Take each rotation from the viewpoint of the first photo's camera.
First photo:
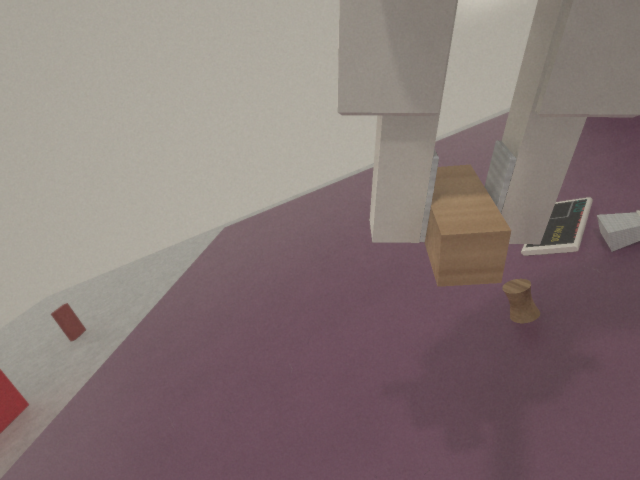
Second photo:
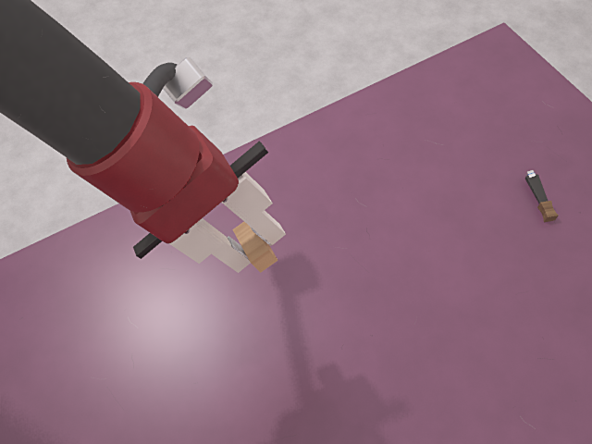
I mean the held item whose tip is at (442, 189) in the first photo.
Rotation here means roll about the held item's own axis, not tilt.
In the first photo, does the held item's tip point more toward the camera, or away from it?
Away

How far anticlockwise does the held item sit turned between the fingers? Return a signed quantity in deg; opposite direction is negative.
+5.6
